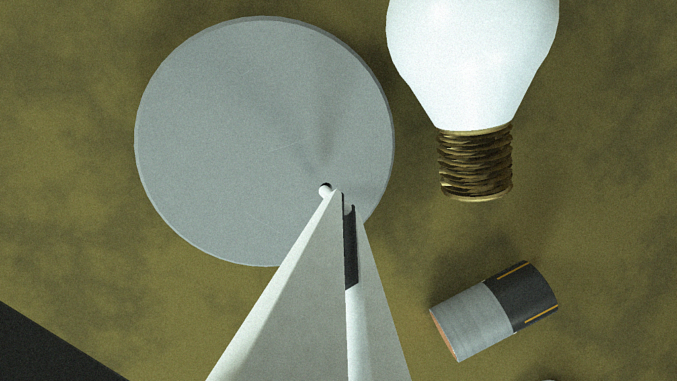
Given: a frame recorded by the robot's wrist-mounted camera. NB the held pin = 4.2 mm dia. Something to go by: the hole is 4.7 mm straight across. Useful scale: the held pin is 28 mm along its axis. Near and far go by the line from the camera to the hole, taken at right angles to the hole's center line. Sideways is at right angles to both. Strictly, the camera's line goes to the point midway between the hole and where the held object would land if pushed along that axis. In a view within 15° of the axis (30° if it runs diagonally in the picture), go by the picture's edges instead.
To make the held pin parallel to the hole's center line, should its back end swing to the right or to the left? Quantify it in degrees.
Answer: Left, 7 deg

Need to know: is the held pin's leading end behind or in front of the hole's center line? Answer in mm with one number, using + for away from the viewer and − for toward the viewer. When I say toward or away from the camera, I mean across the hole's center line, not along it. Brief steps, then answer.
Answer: Tip at [324, 190], hole at [326, 188]
Gap along the axis ≈ 5.9 mm
Pushed straight in, it lands at [321, 185]
Its miss has a component of 4.8 px toward the viewer
Scale that way ≈ 2.5 px/mm
Offset = 4.8 / 2.5 = 1.9 mm
So: -1.9
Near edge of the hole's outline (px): [323, 183]
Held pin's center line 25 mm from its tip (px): [342, 206]
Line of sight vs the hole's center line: 22 deg
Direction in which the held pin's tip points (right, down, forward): [-0.26, -0.19, 0.95]
